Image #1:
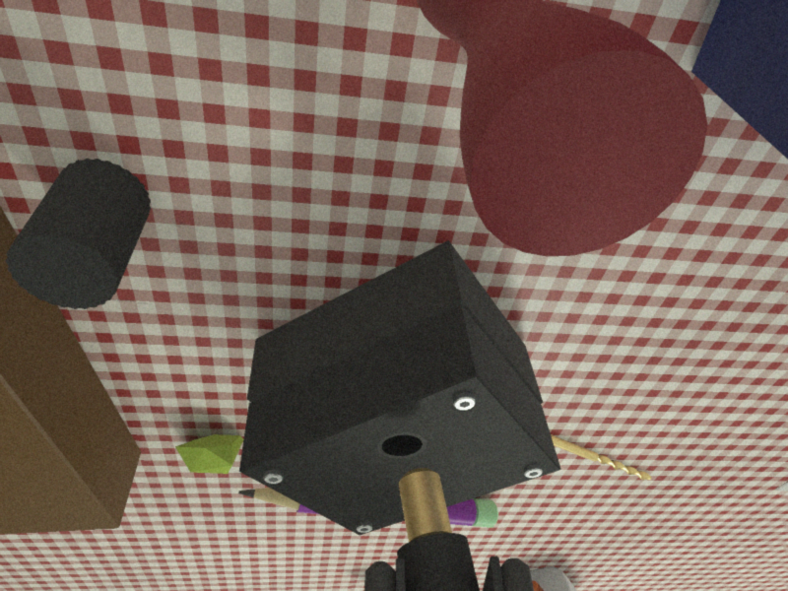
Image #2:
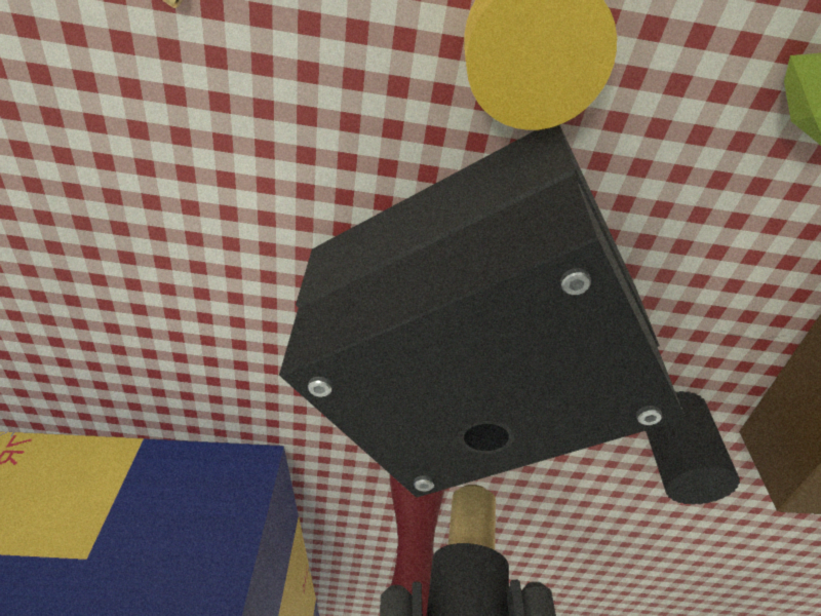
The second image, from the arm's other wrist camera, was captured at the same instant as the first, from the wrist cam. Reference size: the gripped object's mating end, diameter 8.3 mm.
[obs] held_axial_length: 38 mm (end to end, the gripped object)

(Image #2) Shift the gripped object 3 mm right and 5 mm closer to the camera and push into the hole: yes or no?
No. Swing the gripped object's back end 5 degrees right and 4 degrees farther from the camera, pivoting on its tip. Then make that move, and slide it straight in.

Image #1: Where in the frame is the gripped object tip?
(417, 474)

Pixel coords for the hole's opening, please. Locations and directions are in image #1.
(401, 445)

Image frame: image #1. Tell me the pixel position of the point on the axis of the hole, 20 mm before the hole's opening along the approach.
(409, 538)

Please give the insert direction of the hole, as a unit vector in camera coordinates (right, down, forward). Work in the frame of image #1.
[-0.07, -0.70, 0.71]

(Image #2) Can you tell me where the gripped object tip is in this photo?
(474, 493)

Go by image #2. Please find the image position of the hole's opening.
(486, 437)

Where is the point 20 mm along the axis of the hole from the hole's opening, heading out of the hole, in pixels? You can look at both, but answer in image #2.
(493, 533)

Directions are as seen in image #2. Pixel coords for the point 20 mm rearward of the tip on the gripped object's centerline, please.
(468, 598)

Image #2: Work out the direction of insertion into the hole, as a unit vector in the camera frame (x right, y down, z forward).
[0.04, -0.66, 0.75]

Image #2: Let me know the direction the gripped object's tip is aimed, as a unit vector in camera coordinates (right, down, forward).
[0.14, -0.62, 0.77]

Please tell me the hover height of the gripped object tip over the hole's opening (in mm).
9 mm

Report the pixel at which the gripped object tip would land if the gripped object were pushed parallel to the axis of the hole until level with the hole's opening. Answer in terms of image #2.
(472, 451)

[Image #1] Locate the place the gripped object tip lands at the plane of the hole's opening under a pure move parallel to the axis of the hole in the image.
(413, 433)

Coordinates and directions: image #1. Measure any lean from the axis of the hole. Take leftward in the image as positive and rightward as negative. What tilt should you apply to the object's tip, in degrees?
-5°

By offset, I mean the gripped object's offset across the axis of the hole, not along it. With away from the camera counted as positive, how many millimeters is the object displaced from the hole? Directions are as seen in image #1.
-5 mm

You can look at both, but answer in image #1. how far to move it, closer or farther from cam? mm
farther, 5 mm
